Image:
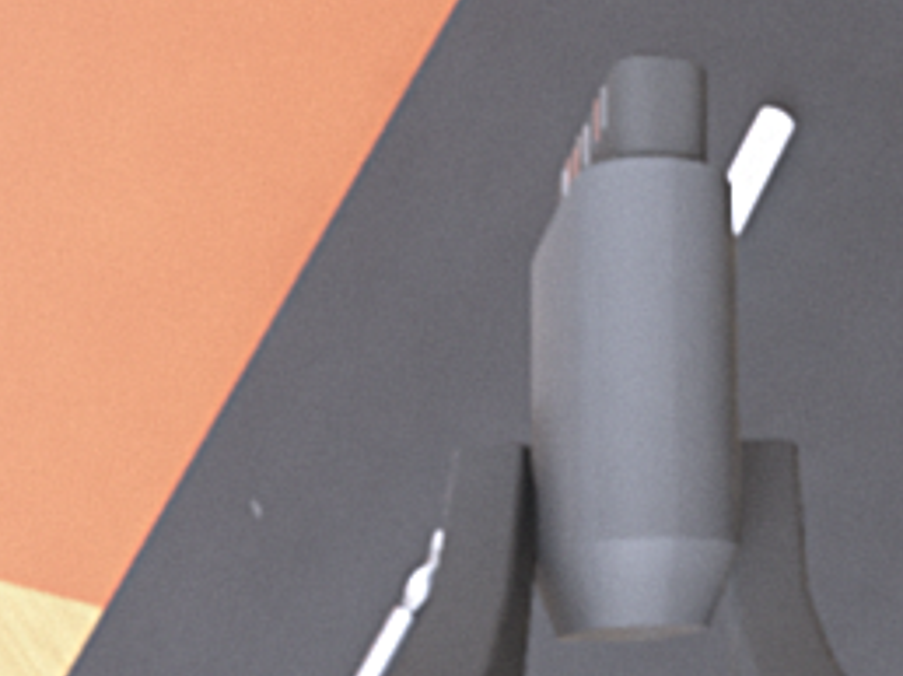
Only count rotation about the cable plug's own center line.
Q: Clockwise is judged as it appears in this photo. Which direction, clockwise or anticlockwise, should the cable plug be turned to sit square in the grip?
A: Anticlockwise
